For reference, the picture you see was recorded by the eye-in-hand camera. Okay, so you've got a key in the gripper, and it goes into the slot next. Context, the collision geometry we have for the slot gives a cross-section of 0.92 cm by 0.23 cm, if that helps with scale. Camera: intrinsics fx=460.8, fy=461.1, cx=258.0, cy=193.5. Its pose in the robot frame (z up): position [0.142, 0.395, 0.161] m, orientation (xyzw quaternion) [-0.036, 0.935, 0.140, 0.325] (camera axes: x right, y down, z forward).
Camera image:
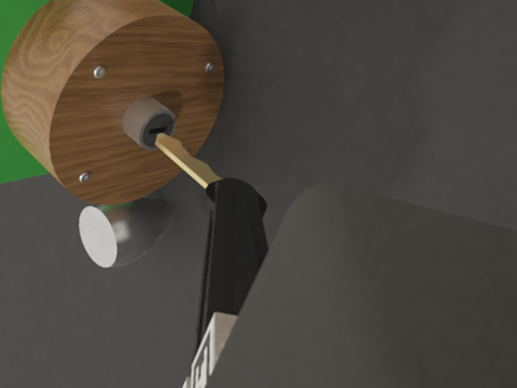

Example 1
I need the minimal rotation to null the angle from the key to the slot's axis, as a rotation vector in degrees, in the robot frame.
[0, 0, 3]
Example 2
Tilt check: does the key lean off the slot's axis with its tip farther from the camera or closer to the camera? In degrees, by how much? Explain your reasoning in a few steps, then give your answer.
Tip at (159, 135)
20 mm back along its center line: (195, 166)
If it were straight, that would be at (195, 163)
The difference has a component of 0.8 px farther from the camera
At about 1.58 px/mm, that's 0.8 / 1.58 = 0.5 mm
Its tail end leans asin(0.5 / 20) = 1° that way, so its tip points closer to the camera
Answer: 1° closer
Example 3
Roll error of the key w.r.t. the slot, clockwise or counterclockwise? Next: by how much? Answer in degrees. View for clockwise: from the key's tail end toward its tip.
0°
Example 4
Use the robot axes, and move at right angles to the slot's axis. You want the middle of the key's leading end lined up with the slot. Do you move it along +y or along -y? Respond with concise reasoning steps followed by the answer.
Move down in the image ≈ -1.3 mm, along [0.34, 0.73, 0.59]
Move farther from the camera ≈ 3.9 mm, along [0.25, 0.53, -0.81]
y: -1.3 × 0.73 + 3.9 × 0.53 = 1.1 mm
Answer: +y
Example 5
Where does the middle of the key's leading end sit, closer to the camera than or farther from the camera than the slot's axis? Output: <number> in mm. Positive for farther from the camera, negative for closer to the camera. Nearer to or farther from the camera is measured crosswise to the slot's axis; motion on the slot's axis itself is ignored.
-3.9
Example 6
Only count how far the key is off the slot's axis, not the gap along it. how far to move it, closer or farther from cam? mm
farther, 3.9 mm
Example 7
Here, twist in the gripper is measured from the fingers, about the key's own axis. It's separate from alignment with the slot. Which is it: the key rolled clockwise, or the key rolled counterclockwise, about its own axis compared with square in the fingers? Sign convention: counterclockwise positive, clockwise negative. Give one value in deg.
0
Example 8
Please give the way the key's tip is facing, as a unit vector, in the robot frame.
[0.89, -0.46, 0.00]
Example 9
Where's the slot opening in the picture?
(158, 130)
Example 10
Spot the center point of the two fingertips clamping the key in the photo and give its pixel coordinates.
(232, 190)
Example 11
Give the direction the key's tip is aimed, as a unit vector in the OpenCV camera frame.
[-0.71, -0.58, 0.40]
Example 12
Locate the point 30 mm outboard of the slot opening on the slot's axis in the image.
(211, 171)
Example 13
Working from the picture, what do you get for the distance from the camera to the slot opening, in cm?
18.2 cm
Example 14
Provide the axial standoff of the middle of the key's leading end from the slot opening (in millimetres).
5.3
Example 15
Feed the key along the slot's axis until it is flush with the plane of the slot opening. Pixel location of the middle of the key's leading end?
(150, 128)
